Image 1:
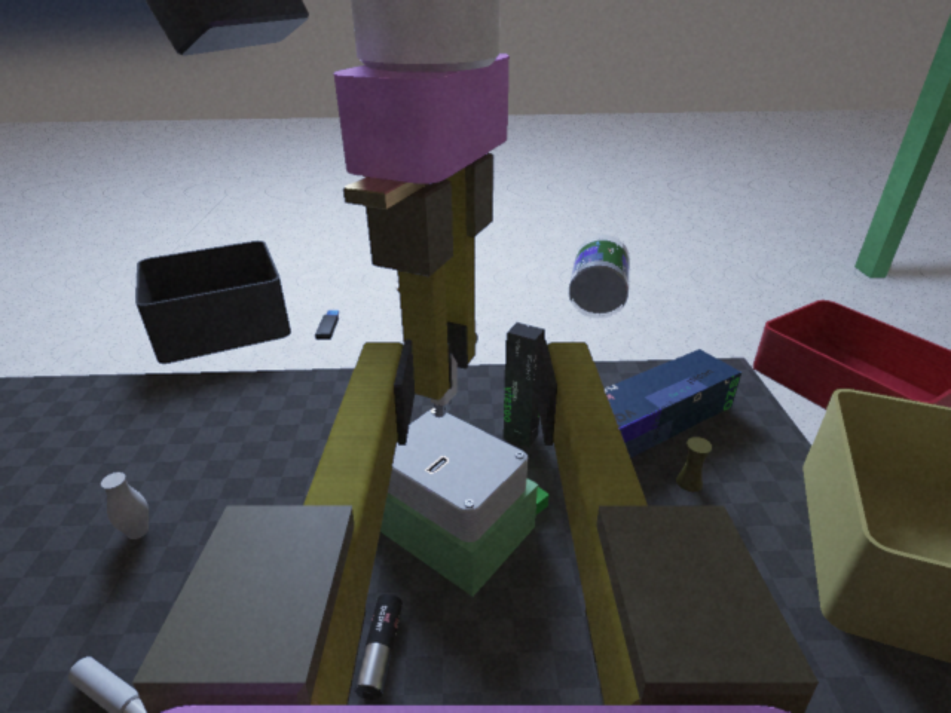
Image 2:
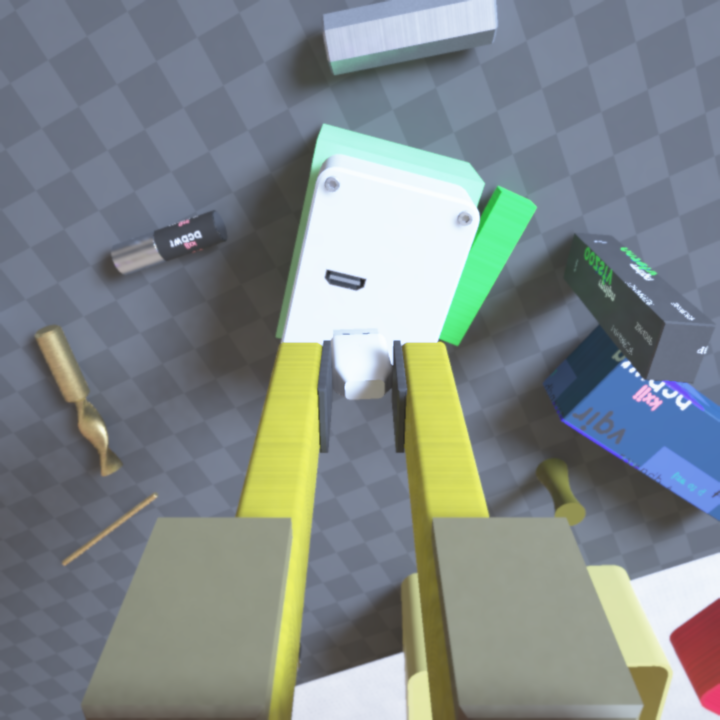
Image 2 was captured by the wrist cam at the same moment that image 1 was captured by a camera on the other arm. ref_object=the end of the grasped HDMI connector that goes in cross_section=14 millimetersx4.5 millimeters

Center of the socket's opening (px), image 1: [438, 465]
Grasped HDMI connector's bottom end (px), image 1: [444, 411]
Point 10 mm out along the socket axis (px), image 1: [437, 452]
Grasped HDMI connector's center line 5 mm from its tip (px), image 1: [443, 403]
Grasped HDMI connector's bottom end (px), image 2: [355, 334]
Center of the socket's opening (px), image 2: [344, 280]
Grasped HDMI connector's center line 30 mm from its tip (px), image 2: [363, 381]
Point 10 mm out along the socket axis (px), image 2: [344, 291]
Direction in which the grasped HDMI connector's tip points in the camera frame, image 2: [-0.09, -0.46, 0.88]
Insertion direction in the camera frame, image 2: [0.00, -0.47, 0.88]
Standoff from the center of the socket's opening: 38 mm
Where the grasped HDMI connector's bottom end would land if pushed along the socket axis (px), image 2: [356, 289]
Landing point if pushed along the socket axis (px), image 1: [446, 462]
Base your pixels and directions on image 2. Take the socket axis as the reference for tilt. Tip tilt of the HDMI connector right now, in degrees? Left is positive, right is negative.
+5°
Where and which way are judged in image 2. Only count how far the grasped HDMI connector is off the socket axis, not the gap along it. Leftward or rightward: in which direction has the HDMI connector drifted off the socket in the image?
Rightward
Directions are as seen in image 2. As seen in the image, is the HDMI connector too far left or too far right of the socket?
Too far right
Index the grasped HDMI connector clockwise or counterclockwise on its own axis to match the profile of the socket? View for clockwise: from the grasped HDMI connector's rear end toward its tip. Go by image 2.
Clockwise
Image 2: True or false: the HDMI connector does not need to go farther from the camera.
True
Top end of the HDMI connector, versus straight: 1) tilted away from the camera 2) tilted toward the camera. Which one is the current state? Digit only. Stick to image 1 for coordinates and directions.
1
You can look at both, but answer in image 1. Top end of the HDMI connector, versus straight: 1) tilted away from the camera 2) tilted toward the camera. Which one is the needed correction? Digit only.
2
